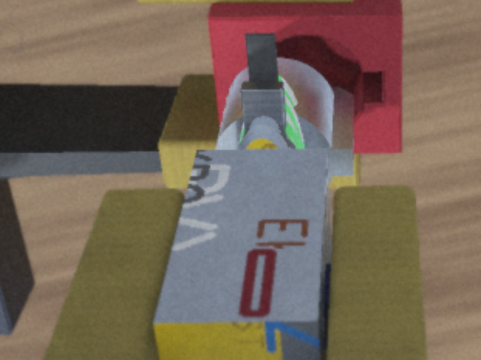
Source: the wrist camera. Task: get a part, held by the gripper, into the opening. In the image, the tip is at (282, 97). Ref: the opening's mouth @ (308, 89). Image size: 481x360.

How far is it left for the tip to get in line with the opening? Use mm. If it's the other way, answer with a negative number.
-3.3
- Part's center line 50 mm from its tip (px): (249, 349)
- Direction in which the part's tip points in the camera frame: [-0.02, -0.60, 0.80]

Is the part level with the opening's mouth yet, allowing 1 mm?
No
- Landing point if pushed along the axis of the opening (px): (284, 86)
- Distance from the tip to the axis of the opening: 3.3 mm
